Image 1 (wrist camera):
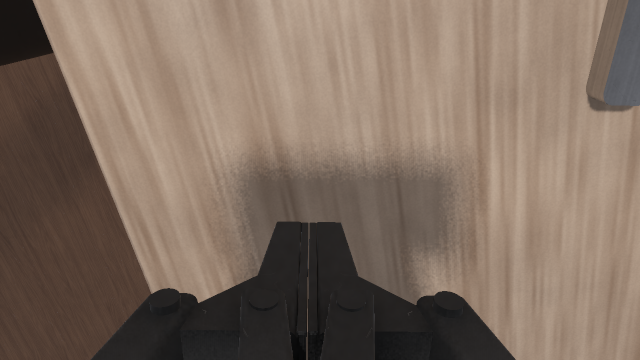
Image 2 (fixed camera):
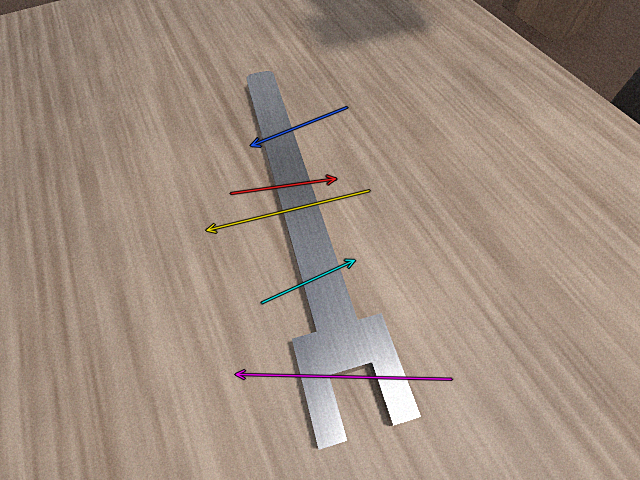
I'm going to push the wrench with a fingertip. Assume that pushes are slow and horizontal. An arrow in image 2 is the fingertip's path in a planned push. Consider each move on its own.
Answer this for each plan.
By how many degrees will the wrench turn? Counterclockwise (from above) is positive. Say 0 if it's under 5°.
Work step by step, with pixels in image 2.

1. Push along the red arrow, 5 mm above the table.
Center of mass: (304, 223)
Path: (231, 193) to (335, 178)
Looking along the push, its line passes 25 mm left of the center of mass.
Pushing on the left turns it clockwise.
Answer: -24

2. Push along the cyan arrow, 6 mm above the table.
Center of mass: (304, 223)
Path: (262, 302) to (354, 260)
Looking along the push, its line passes 29 mm right of the center of mass.
Pushing on the right turns it counterclockwise.
Answer: 18
